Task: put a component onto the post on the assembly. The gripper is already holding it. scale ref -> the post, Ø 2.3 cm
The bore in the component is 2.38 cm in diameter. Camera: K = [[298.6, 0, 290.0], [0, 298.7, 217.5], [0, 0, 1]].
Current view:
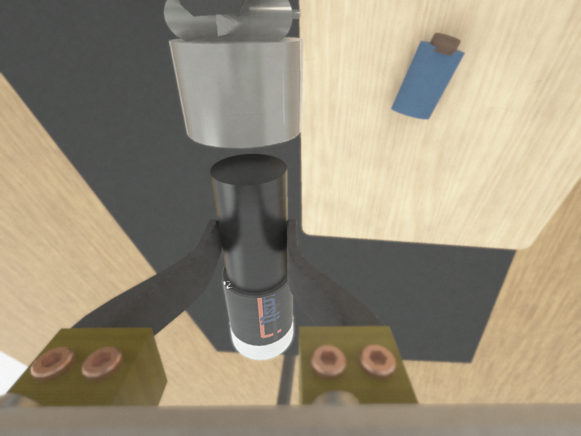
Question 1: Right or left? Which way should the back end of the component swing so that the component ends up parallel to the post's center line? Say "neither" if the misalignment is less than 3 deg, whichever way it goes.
neither
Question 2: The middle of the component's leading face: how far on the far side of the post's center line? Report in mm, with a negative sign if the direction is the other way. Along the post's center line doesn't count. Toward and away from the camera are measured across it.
6
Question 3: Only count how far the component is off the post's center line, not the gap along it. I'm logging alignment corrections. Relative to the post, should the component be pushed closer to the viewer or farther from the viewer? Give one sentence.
It should be pushed closer to the viewer.
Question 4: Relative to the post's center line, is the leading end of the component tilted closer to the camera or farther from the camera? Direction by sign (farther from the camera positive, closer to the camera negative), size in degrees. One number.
0
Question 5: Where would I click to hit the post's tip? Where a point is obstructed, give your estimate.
[249, 167]
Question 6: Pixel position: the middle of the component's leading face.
[245, 128]
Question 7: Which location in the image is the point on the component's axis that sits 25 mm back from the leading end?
[237, 30]
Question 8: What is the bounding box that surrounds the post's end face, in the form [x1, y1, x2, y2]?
[210, 153, 286, 185]
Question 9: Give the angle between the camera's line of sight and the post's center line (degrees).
66 deg
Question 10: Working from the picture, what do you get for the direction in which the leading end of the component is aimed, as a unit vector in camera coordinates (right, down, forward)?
[0.00, 0.83, 0.55]
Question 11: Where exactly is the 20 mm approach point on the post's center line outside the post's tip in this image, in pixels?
[243, 98]
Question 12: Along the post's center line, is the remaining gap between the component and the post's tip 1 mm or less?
No
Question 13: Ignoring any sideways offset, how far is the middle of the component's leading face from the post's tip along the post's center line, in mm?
10 mm
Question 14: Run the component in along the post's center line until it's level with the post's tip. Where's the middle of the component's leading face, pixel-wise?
[248, 159]
